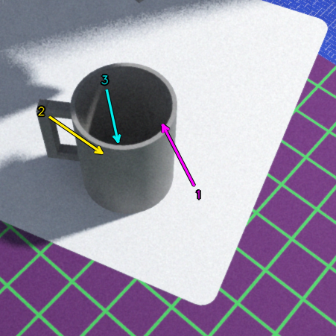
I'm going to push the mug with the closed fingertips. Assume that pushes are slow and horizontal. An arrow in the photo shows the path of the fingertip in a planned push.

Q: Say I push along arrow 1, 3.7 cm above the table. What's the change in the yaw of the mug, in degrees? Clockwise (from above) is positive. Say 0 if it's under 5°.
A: -30
